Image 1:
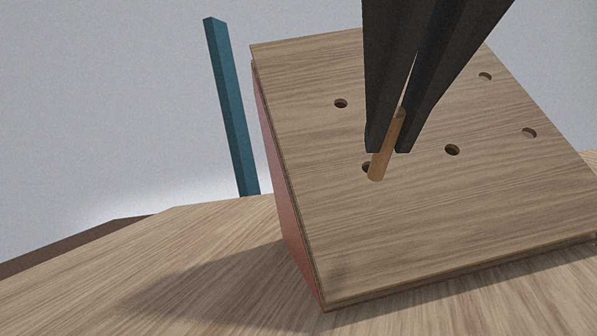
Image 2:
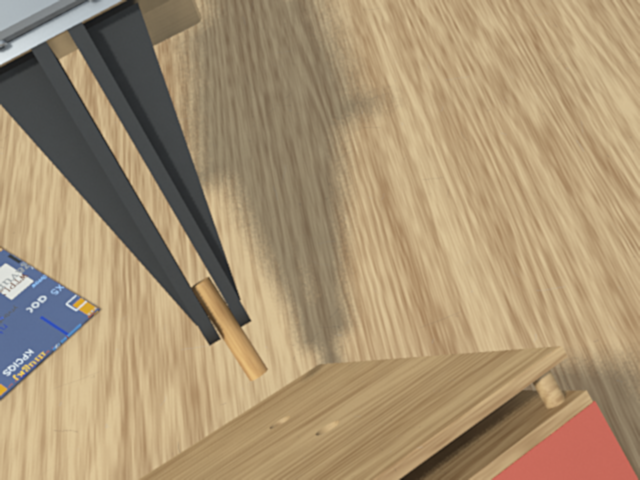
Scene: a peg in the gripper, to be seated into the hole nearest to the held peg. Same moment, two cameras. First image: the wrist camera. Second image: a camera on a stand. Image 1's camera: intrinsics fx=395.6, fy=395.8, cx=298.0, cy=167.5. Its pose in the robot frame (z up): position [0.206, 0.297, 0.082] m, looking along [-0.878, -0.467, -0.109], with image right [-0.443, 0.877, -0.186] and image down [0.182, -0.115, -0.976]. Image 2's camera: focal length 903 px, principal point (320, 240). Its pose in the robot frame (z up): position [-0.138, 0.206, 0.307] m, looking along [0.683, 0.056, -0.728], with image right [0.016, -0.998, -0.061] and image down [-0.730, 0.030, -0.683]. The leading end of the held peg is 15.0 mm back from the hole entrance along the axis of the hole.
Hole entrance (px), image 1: (369, 167)
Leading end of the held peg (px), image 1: (375, 175)
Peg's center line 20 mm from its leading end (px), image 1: (385, 144)
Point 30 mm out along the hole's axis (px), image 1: (380, 127)
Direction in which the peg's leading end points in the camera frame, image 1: [-0.06, 0.65, 0.76]
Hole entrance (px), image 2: (279, 422)
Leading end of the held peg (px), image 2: (258, 374)
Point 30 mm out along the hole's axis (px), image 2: (234, 342)
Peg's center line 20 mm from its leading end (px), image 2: (227, 325)
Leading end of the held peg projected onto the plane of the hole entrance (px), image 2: (280, 412)
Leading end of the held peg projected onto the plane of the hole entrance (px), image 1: (369, 193)

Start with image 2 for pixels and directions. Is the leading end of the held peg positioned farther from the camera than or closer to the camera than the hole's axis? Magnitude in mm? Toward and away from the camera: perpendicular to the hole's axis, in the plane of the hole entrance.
15 mm farther

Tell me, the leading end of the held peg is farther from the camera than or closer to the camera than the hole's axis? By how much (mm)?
15 mm farther

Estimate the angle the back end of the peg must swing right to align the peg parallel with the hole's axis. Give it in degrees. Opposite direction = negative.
+3

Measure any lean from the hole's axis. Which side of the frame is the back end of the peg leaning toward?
Left

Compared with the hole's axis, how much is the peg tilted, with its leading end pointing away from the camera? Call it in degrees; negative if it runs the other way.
+5

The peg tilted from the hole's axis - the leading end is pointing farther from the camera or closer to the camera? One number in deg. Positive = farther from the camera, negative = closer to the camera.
+5

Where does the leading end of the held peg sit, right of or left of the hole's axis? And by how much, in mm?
2 mm right

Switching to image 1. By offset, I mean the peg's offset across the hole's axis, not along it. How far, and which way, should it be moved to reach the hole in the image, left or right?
4 mm left

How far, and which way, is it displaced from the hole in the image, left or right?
4 mm right
